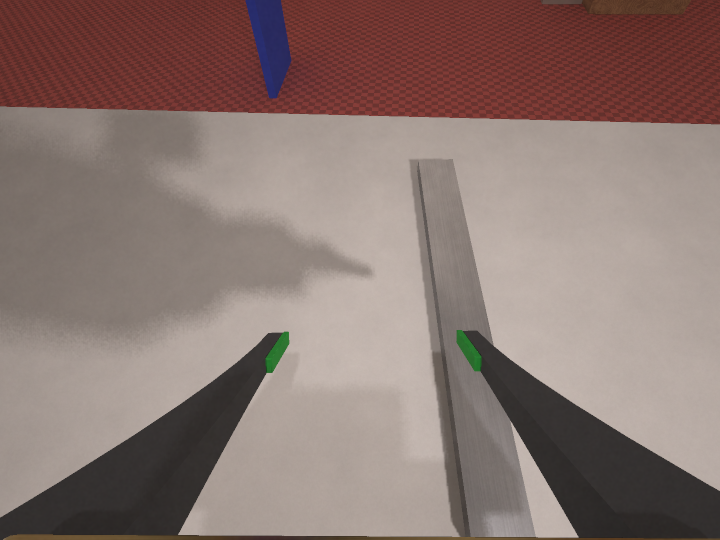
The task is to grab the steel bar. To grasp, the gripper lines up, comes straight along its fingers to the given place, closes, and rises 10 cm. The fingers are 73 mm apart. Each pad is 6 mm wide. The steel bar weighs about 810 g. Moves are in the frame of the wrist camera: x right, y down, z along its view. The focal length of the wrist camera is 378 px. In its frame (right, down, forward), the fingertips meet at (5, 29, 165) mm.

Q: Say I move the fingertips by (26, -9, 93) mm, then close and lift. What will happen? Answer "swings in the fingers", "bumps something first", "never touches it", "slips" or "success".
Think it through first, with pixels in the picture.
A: Open fingertips: (352, 300) and (459, 298)
Their height above the table: 7 mm
Way in: a finger hits the steel bar at (463, 305).
Answer: bumps something first
